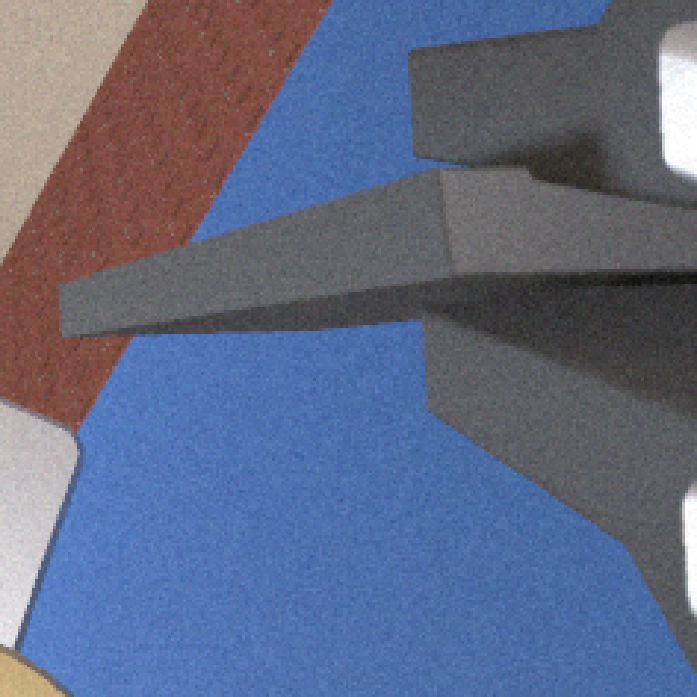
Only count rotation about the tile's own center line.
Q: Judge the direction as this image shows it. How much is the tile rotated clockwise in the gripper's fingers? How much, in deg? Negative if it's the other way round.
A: 3
